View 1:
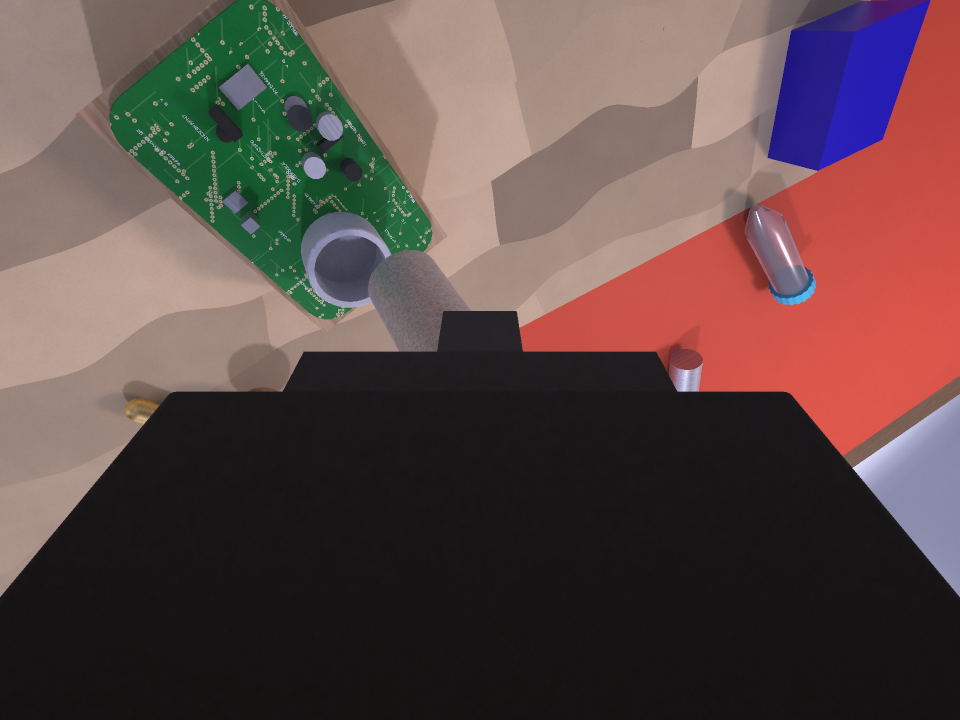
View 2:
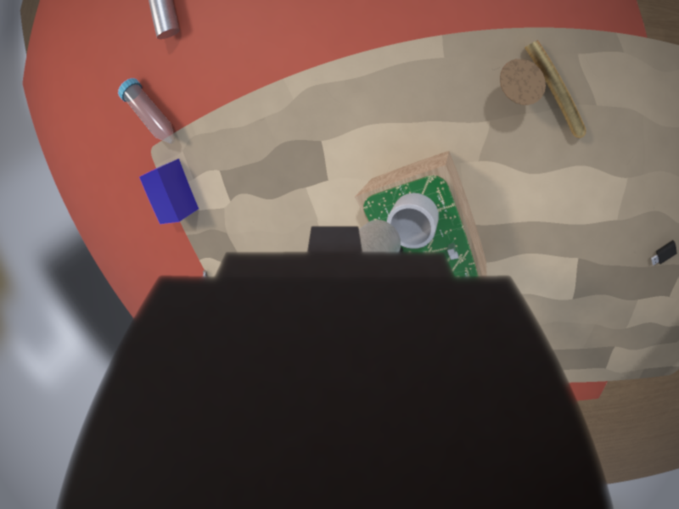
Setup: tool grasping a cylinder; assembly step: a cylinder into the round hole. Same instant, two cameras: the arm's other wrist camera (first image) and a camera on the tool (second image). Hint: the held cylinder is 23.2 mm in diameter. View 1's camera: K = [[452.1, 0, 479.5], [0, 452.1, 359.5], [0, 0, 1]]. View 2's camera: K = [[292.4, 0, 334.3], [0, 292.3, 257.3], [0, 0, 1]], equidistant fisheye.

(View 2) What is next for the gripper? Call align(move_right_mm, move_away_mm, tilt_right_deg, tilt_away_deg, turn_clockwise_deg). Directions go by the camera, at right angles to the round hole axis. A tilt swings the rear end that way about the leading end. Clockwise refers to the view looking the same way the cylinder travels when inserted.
align(11.9, -4.8, 7, 9, 0)
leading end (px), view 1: (404, 282)
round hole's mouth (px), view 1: (351, 270)
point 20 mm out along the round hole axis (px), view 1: (364, 296)
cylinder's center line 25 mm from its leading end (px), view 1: (437, 333)
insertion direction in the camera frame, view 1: [-0.40, -0.55, 0.73]
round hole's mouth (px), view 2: (410, 227)
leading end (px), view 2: (379, 241)
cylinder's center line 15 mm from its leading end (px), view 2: (369, 251)
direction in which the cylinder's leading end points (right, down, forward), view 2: [0.46, -0.37, 0.80]
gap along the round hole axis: 18.8 mm
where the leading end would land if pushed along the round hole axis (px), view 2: (388, 224)
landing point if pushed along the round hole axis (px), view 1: (388, 259)

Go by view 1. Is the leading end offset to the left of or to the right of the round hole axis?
right
